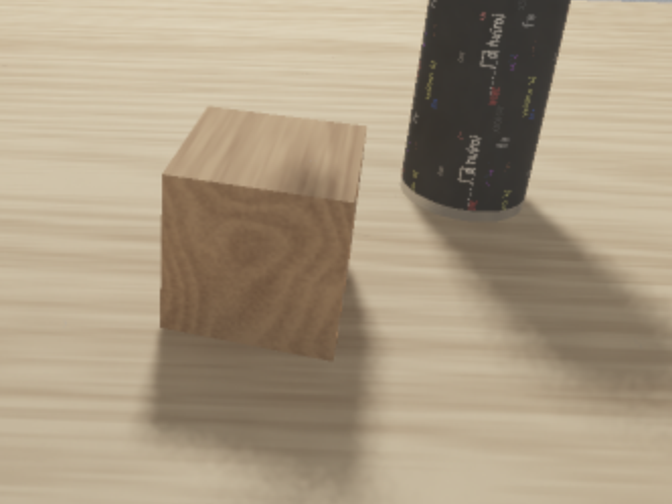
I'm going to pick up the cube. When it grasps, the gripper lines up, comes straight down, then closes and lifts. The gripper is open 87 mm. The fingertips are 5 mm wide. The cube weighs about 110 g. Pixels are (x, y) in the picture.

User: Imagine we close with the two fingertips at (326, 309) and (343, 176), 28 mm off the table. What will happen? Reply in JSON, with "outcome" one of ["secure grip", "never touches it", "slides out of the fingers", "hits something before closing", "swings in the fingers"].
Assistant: {"outcome": "secure grip"}
